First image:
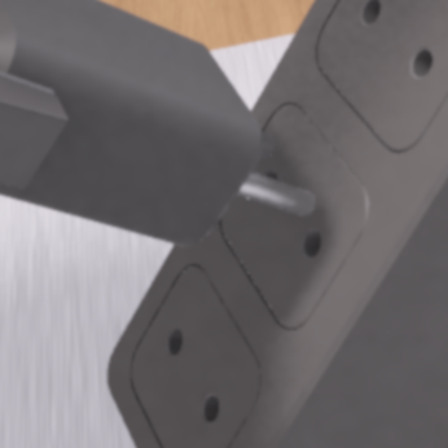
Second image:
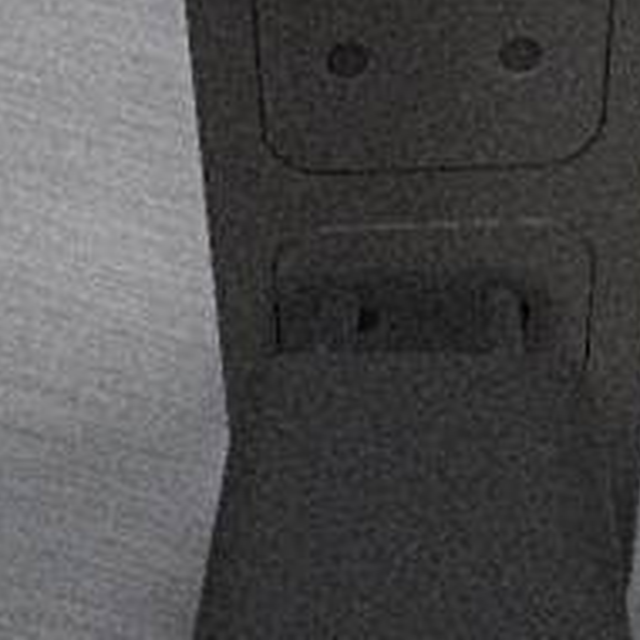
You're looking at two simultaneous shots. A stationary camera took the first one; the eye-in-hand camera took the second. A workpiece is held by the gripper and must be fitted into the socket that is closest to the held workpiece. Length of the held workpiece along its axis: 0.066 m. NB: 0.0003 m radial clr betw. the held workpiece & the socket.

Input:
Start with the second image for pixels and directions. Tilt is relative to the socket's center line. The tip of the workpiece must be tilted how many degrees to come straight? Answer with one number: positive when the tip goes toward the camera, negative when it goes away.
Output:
+4.2°
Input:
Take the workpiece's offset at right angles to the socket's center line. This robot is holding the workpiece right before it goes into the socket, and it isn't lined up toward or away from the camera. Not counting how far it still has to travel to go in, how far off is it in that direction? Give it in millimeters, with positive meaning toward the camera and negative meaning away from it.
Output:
+7 mm
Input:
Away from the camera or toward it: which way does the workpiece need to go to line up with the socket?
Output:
away
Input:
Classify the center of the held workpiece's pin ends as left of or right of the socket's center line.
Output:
left
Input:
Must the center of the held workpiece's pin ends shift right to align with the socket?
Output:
yes
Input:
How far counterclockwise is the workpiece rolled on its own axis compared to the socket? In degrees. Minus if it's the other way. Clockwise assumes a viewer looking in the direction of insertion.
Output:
-0.3
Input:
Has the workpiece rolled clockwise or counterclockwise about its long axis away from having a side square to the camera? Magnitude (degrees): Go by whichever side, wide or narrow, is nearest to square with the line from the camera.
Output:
counterclockwise, 0.9 degrees
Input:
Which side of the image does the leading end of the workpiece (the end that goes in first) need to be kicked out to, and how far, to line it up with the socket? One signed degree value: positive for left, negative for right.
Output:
2.5°
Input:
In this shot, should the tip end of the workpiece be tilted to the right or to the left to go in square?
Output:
It should be tilted to the left.
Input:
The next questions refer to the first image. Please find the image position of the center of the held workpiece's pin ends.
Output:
(289, 175)
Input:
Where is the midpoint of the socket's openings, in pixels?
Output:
(289, 212)
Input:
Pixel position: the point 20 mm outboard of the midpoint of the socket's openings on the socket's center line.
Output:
(197, 193)
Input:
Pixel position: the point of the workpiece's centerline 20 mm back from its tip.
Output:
(199, 143)
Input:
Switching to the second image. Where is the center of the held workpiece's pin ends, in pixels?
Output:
(420, 300)
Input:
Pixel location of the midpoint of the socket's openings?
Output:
(435, 320)
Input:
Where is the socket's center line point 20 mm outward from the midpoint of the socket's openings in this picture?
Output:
(443, 463)
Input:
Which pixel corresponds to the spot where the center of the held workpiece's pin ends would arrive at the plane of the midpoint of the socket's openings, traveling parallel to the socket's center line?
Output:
(419, 281)
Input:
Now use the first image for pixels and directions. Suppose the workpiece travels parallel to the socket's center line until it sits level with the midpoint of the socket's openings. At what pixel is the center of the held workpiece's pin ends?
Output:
(301, 178)
